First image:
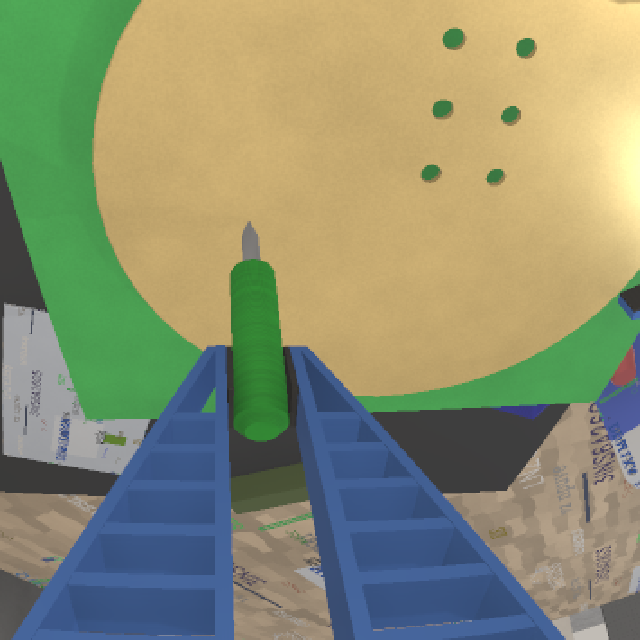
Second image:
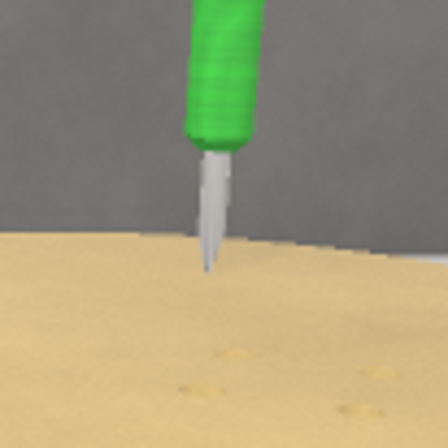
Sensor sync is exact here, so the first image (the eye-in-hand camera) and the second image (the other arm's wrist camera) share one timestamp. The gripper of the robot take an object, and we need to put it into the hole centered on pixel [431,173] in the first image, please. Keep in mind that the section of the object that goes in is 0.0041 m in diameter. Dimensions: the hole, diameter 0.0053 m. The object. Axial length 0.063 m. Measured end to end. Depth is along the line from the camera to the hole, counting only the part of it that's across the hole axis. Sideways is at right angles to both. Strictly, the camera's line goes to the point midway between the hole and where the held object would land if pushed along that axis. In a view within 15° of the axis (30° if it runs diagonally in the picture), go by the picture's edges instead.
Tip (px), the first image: x=248, y=222
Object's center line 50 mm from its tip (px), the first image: x=258, y=376
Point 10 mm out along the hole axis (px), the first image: x=442, y=196
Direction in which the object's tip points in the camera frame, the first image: [0.00, -0.77, 0.64]
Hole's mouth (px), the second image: x=236, y=354
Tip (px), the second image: x=208, y=273
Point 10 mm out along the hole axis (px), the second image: x=243, y=275
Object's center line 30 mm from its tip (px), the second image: x=223, y=74
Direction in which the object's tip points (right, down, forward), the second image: [-0.05, 0.95, 0.32]
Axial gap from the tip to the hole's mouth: 0.6 mm
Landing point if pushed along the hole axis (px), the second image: x=207, y=277
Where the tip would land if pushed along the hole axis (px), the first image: x=248, y=221

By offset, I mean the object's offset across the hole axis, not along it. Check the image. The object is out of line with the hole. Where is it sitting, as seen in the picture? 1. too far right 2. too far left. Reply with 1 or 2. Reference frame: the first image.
2

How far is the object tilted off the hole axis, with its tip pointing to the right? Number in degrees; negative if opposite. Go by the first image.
0

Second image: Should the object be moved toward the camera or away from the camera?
toward the camera

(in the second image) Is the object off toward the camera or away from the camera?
away from the camera

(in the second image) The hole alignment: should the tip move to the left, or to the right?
Right
